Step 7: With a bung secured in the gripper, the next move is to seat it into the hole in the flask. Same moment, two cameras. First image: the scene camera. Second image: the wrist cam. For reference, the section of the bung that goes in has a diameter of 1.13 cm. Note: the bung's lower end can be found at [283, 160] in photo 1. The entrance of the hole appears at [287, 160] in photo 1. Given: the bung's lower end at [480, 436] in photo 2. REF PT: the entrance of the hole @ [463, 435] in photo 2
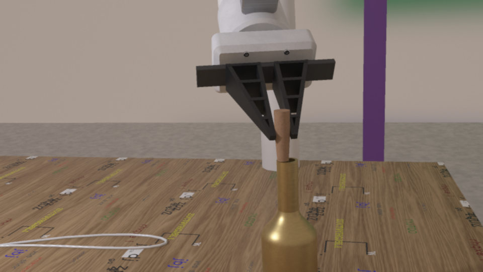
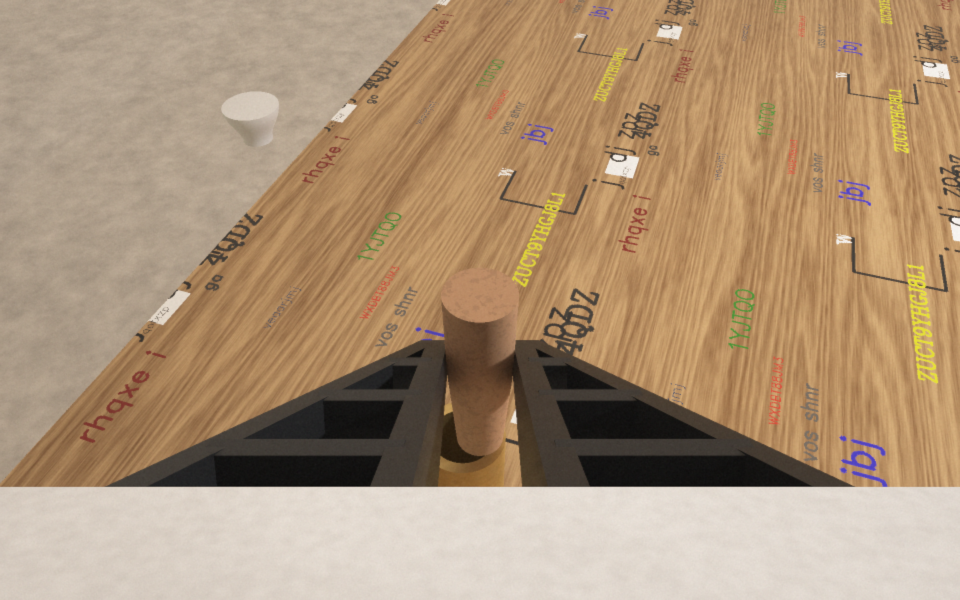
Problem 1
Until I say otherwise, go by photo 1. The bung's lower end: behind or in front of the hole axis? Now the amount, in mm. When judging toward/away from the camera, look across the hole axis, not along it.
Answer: in front, 0.4 mm
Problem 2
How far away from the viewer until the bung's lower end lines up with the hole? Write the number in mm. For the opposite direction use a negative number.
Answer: 0.4
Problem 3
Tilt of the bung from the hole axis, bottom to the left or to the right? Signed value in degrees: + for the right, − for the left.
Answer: 0.0
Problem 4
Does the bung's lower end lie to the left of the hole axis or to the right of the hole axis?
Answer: left
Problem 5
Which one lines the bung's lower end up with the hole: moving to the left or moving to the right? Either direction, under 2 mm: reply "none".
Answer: right
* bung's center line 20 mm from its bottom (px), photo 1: [282, 134]
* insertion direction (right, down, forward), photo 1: [0.04, 0.98, 0.22]
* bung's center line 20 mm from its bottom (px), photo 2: [480, 368]
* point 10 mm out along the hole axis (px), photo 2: [462, 403]
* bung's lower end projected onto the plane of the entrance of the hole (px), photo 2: [480, 436]
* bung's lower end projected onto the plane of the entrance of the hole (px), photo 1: [283, 160]
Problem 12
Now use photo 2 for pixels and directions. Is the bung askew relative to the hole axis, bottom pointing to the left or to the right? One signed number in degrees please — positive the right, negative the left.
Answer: 0.0
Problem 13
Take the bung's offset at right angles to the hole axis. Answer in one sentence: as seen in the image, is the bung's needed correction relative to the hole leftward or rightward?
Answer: Its needed correction is leftward.
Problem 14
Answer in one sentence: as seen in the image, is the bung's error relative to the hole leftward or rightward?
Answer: Its error is rightward.
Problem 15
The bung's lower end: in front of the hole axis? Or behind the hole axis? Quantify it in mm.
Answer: in front, 0.2 mm
